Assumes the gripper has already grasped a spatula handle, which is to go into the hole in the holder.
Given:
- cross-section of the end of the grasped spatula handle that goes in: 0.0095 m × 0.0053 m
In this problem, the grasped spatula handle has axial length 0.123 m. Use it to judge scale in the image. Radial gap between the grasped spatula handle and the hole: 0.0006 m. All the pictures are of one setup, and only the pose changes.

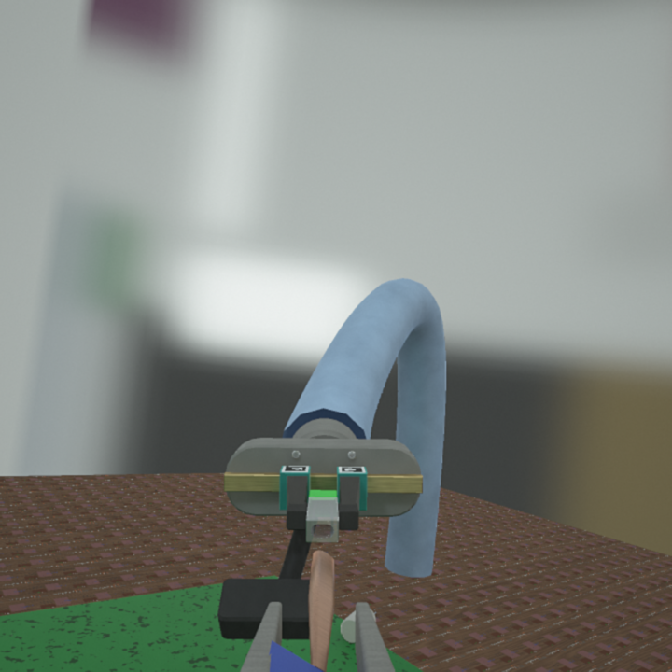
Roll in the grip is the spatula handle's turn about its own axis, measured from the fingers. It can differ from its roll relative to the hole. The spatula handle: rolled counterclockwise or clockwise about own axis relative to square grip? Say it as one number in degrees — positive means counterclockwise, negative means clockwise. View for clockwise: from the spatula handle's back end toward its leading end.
-30
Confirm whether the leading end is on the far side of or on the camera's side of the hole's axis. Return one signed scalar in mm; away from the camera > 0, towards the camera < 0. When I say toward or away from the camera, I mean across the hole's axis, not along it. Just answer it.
1.3
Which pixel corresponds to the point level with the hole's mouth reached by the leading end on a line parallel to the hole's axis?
(323, 534)
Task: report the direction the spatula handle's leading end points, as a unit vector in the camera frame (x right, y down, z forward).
[0.00, 0.01, 1.00]

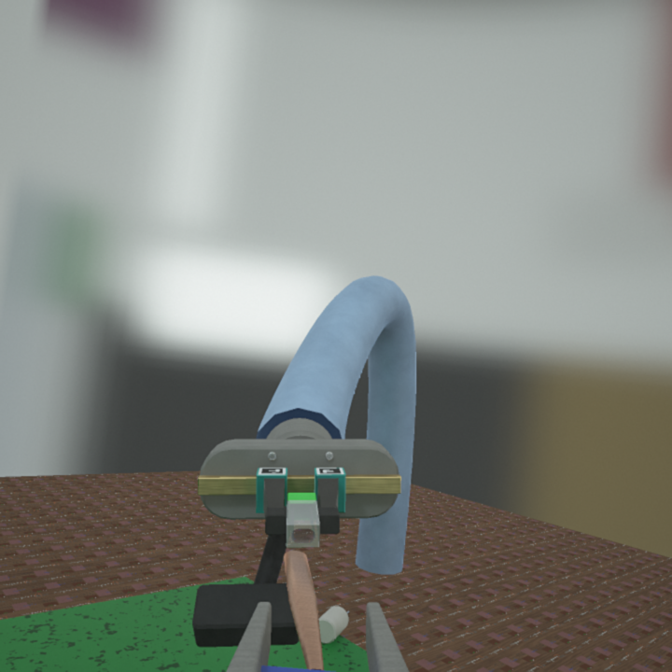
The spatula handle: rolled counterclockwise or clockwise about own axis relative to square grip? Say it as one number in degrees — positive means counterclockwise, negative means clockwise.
-9
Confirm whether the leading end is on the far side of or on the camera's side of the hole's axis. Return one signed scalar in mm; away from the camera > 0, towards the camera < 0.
0.4
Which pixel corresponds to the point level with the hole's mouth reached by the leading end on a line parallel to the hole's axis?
(294, 537)
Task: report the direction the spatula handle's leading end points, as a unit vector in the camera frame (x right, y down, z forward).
[-0.14, -0.01, 0.99]

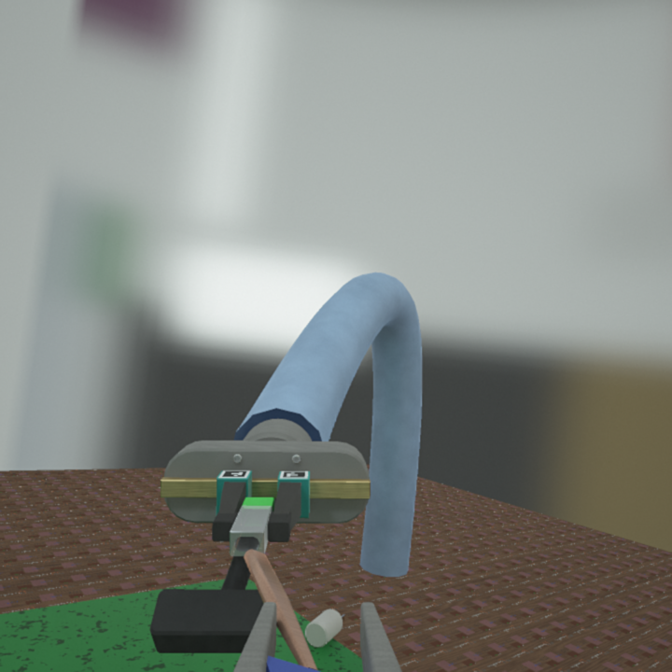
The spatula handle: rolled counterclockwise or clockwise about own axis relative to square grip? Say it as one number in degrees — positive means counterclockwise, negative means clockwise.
-25
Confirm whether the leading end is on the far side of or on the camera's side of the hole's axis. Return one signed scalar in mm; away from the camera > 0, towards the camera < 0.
-1.8
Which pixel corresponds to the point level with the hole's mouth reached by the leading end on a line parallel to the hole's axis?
(257, 543)
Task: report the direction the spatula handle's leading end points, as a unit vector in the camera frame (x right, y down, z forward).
[-0.32, -0.02, 0.95]
